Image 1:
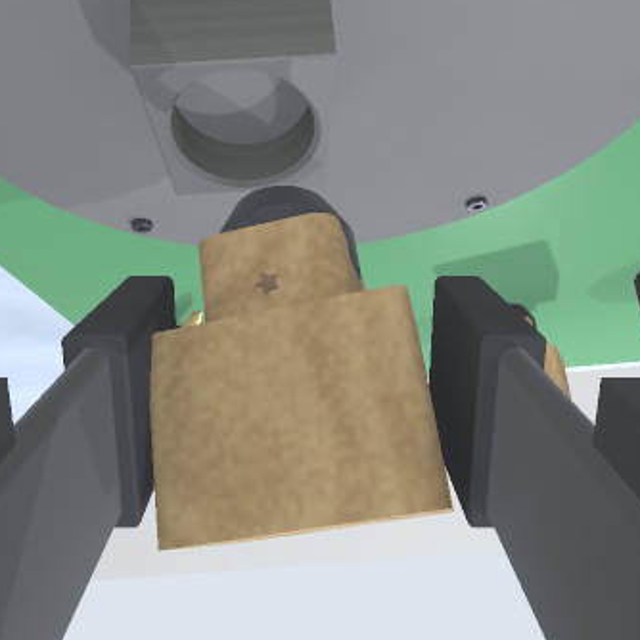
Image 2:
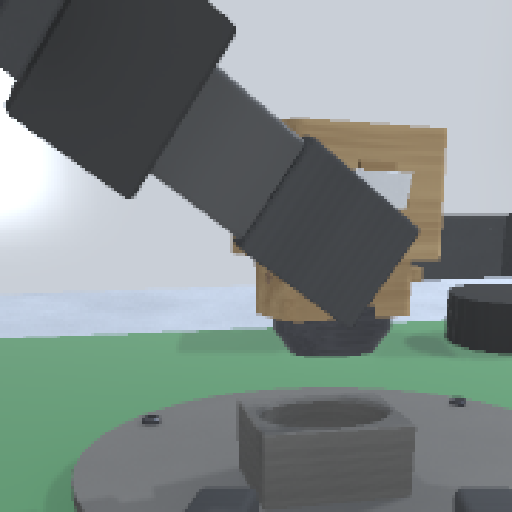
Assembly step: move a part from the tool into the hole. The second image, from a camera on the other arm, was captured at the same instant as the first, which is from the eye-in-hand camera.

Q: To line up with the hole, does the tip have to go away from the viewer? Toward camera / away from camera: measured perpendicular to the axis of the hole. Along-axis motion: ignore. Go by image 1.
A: No
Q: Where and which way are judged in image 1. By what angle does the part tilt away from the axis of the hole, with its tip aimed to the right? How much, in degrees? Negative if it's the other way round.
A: -4
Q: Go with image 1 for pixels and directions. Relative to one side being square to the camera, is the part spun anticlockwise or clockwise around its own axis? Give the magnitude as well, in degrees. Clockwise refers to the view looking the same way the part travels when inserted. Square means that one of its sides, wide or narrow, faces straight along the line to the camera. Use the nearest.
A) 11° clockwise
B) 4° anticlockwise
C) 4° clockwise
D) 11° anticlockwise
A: D
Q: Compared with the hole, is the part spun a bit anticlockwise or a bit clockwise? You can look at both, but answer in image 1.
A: anticlockwise
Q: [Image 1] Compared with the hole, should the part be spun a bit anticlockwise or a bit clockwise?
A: clockwise
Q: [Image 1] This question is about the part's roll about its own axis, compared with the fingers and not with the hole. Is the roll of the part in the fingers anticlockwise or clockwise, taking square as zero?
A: Anticlockwise
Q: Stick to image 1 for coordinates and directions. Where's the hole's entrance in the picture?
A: (244, 136)
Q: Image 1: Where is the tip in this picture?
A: (283, 217)
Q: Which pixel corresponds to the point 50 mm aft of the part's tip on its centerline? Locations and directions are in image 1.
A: (324, 514)
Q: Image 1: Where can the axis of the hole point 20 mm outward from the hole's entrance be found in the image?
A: (249, 240)
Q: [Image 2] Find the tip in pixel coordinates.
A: (333, 350)
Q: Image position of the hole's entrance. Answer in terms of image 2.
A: (323, 411)
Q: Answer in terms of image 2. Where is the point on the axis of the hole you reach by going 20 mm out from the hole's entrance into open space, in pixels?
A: (325, 333)
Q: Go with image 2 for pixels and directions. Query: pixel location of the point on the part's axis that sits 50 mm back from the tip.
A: (334, 137)
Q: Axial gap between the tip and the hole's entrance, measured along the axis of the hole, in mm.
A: 14 mm
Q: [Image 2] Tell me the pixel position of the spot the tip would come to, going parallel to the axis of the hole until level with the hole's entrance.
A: (331, 404)
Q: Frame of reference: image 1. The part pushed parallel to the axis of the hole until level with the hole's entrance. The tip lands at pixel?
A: (278, 147)
